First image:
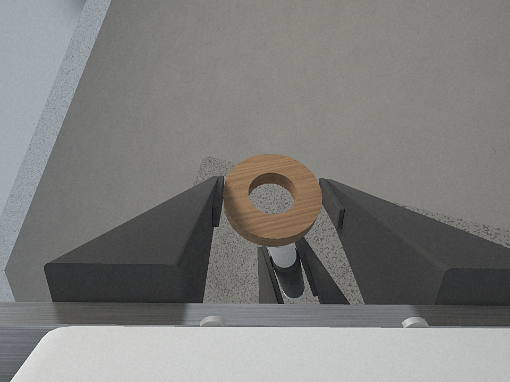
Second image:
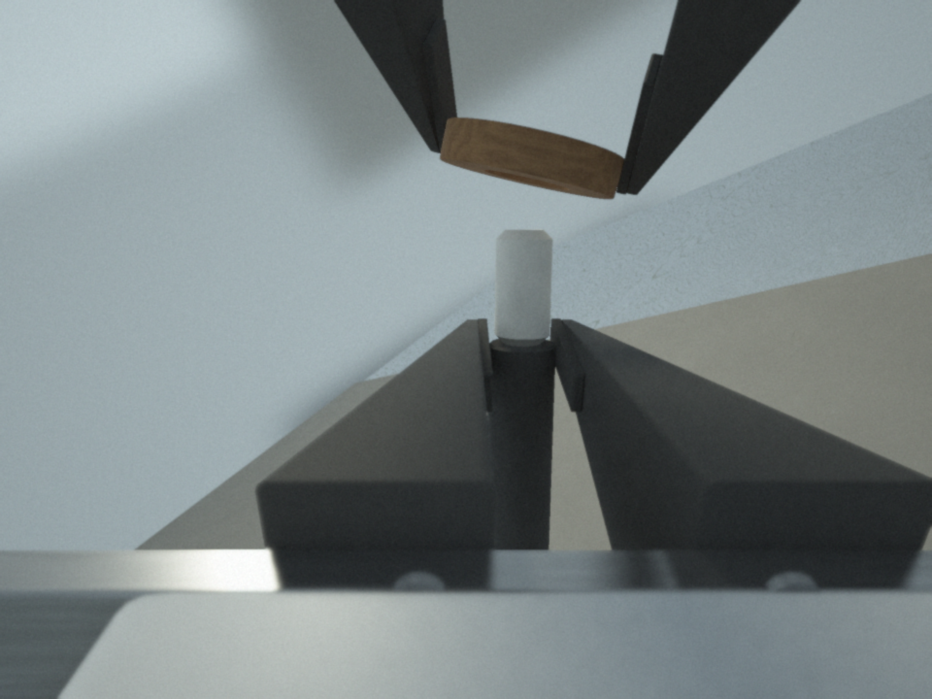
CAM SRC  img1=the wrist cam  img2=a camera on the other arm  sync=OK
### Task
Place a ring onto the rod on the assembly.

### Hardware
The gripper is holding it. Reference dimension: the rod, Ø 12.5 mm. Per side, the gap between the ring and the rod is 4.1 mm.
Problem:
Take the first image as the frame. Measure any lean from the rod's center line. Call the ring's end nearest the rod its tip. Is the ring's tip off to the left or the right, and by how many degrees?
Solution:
The left, 13°
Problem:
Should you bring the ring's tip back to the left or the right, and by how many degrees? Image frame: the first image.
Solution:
The right, 13°
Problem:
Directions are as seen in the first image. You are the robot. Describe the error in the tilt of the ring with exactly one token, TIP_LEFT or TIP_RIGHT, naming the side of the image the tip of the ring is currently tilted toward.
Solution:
TIP_LEFT
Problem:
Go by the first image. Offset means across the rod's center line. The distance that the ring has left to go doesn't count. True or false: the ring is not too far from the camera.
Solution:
False
